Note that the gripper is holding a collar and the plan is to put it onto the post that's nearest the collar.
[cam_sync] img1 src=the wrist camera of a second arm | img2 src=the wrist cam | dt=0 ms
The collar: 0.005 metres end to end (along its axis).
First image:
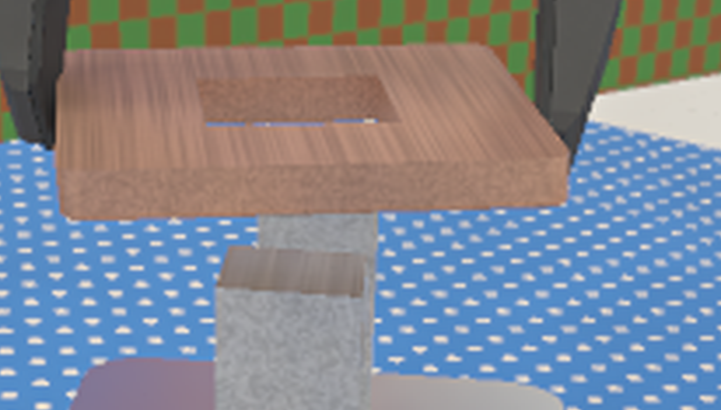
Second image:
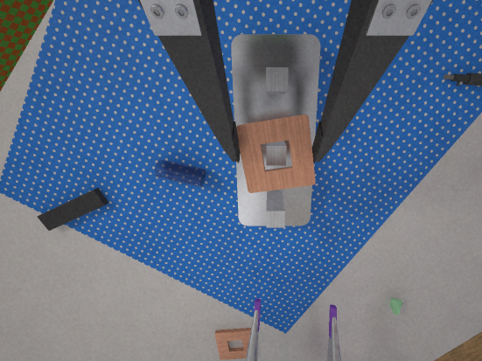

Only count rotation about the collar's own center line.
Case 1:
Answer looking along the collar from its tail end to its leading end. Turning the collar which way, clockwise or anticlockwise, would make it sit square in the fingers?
Clockwise

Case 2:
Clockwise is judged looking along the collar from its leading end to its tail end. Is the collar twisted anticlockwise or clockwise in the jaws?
Clockwise

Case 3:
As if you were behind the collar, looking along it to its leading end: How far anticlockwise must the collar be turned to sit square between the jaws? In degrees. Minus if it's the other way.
-9

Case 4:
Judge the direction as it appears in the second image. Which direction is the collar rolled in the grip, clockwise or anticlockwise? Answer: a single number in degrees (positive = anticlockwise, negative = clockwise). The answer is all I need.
9
